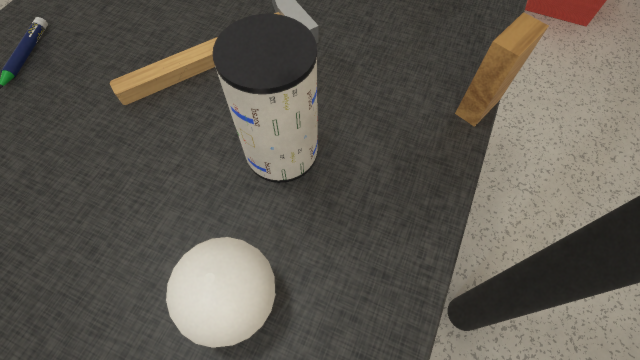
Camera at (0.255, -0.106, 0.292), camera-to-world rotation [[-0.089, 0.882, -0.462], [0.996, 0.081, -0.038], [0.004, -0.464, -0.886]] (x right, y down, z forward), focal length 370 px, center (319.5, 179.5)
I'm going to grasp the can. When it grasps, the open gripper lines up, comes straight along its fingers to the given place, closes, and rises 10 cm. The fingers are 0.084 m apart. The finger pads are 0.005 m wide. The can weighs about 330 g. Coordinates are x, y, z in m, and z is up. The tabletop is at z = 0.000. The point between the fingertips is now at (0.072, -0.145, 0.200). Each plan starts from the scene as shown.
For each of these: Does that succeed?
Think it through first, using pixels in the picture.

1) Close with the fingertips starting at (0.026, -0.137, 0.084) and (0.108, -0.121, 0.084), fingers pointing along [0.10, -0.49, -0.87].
Open fingertips: (304, 42) and (316, 129)
Their height above the table: 0.084 m
Way in: clear.
The fingers overlap it by 0.013 m from their tips.
They meet a corner or a slope.
That's too steep for friction to hold.
Answer: No

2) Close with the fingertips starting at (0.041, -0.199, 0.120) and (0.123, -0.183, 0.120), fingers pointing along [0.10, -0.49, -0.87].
Open fingertips: (211, 10) and (207, 106)
Their height above the table: 0.120 m
Way in: clear.
The fingers overlap it by 0.004 m from their tips.
They meet a corner or a slope.
That's too steep for friction to hold.
Answer: No
